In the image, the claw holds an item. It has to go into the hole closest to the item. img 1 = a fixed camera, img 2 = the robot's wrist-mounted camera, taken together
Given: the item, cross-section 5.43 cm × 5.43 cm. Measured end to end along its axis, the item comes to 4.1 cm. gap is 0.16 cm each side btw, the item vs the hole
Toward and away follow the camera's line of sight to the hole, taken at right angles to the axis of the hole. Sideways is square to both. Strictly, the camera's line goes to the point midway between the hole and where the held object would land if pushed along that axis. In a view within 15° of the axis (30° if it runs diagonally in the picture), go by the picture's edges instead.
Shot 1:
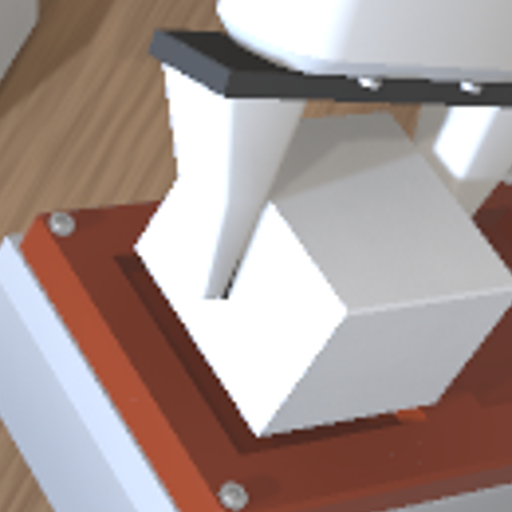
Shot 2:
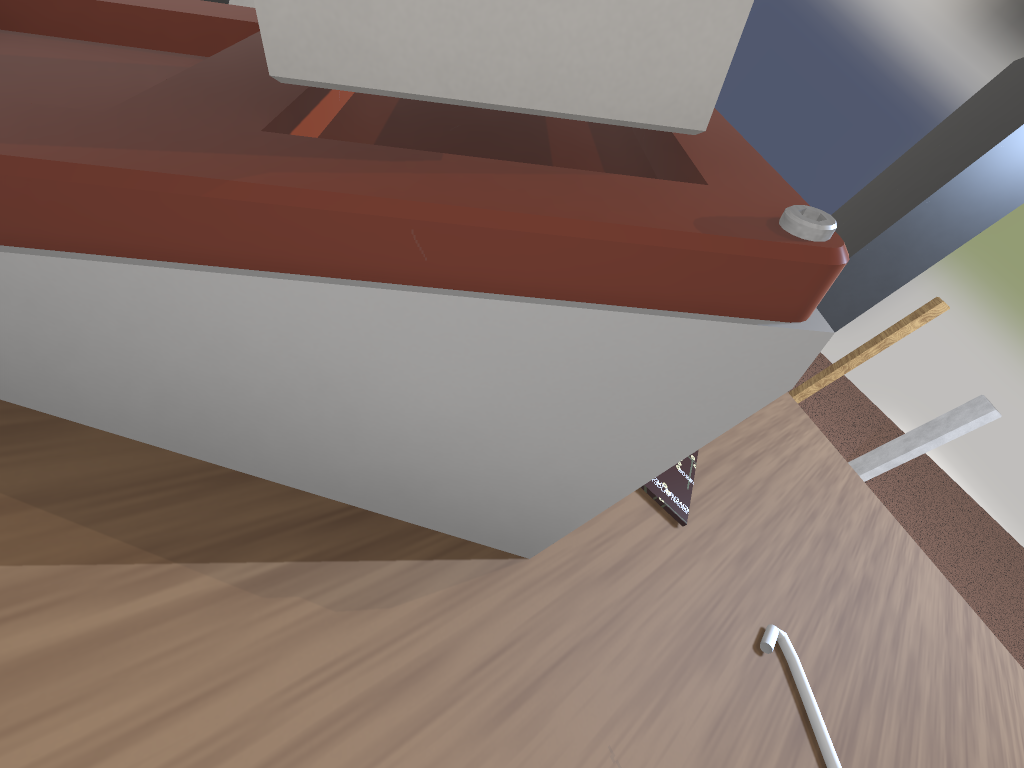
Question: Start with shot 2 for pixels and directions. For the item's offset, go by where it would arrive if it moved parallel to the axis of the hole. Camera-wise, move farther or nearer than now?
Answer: Nearer

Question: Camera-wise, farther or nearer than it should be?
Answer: Farther
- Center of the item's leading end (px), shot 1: (283, 328)
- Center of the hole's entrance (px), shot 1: (270, 337)
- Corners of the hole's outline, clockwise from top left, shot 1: (111, 255), (297, 232), (427, 419), (240, 455)
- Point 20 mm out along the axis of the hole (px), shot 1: (310, 279)
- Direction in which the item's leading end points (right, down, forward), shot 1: [-0.40, 0.73, 0.56]
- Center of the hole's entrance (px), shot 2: (497, 95)
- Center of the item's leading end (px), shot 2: (499, 61)
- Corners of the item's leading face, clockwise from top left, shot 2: (281, 82), (370, 12), (627, 48), (694, 135)
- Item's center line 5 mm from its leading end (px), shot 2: (502, 23)
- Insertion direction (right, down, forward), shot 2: [-0.12, 0.70, 0.70]
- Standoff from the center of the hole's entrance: 5 mm
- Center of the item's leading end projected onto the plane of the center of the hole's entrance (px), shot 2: (496, 92)
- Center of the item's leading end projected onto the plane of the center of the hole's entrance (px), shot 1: (273, 341)

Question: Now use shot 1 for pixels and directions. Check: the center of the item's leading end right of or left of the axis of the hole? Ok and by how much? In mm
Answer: 1 mm right

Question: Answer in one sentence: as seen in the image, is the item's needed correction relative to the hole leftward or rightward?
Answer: Its needed correction is leftward.
